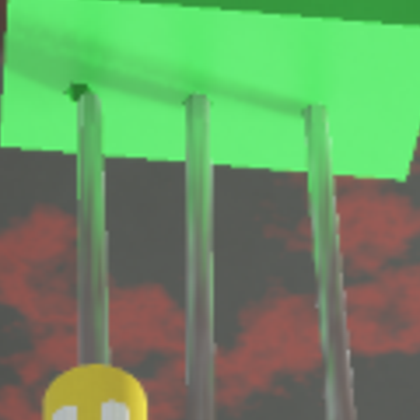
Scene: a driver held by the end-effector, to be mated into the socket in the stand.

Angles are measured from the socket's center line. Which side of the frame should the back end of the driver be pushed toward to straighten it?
Left
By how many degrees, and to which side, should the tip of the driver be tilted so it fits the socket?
2° to the right
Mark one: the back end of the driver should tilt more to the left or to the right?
left
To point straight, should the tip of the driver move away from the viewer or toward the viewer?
toward
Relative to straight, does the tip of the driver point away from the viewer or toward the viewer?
away
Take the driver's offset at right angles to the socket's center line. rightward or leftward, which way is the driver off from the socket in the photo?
rightward
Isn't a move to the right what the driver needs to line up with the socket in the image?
No
